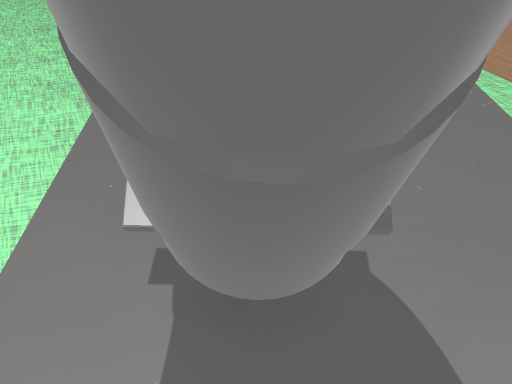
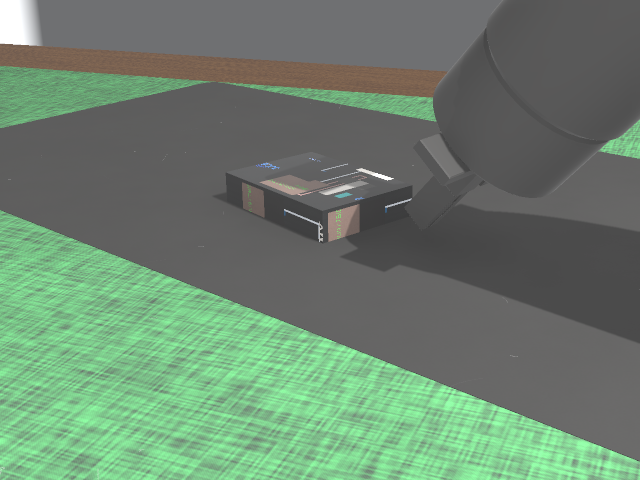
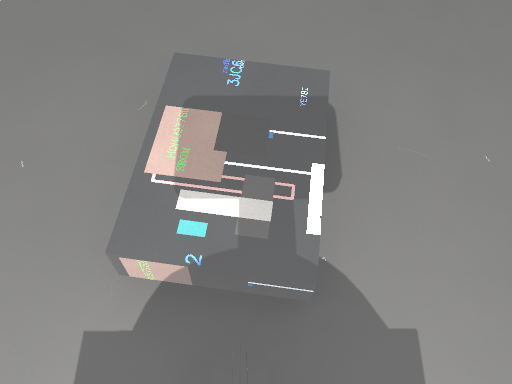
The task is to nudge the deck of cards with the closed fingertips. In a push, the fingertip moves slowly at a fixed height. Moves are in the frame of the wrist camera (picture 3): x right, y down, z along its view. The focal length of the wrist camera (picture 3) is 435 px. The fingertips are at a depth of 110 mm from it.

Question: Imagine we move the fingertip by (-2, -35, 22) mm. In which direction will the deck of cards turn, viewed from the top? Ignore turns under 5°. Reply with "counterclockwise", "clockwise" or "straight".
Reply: straight

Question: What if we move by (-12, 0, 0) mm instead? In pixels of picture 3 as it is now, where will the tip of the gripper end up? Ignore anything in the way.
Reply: (193, 366)

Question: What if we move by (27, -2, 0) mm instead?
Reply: (347, 357)
